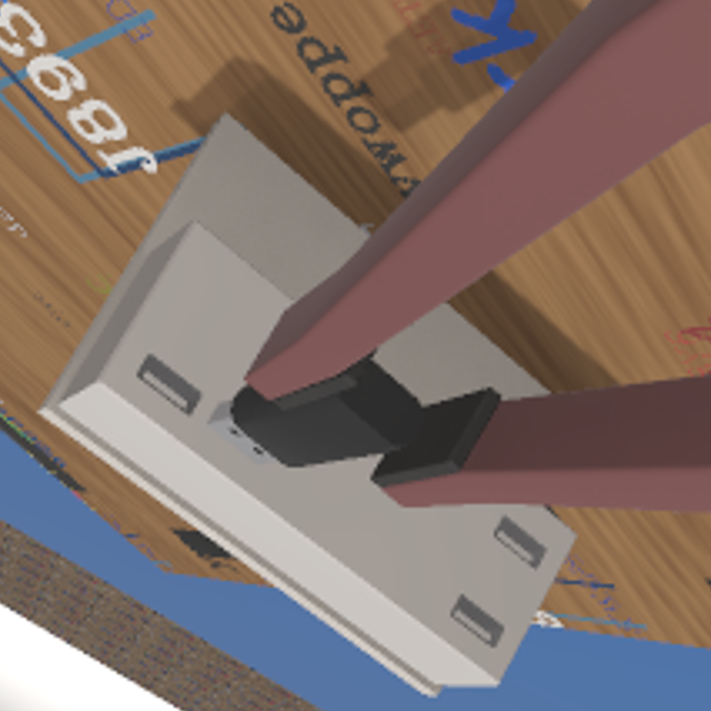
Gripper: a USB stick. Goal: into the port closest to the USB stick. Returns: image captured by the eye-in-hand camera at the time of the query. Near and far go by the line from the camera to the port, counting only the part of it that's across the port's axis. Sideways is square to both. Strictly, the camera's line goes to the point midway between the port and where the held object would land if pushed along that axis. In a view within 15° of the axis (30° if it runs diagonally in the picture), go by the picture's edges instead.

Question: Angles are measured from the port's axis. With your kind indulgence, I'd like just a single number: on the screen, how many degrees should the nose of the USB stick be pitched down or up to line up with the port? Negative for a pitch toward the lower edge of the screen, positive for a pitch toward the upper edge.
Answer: -3°
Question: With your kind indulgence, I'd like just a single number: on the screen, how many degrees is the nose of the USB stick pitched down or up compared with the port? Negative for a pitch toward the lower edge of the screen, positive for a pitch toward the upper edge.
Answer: +3°
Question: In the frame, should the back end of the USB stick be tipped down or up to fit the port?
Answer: up
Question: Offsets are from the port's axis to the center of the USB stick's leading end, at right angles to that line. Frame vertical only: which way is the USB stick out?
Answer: Toward the bottom
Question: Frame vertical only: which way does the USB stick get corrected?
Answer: Toward the top
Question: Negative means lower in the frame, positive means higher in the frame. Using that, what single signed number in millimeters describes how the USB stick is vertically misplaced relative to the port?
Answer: -12.6 mm
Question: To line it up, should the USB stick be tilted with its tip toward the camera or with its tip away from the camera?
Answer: Tilt it 2° with its tip toward the camera.
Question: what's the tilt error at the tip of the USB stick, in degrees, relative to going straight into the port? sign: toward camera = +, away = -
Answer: -2°
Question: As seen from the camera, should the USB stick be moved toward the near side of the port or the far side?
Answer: near
